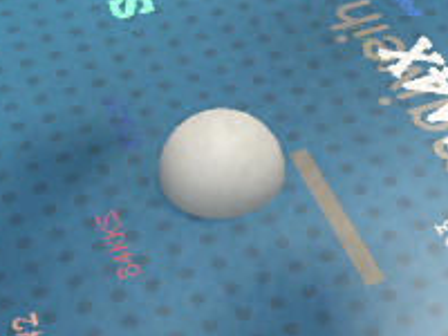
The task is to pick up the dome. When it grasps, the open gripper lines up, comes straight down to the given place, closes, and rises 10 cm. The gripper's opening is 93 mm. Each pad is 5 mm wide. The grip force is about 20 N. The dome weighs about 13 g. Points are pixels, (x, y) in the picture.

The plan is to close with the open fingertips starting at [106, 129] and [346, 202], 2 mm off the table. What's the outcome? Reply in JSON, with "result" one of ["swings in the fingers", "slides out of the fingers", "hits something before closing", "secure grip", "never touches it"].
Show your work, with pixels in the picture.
Way in: clear.
The fingers overlap it by 20 mm from their tips.
Width at the pads: 43 mm
Once gripped, the pads press on it about 5° from head-on.
Weight: about 13 g
Center of mass: [220, 155], 1 mm horizontally from the middle of where it's gripped
The pads can hold that.
Answer: {"result": "secure grip"}
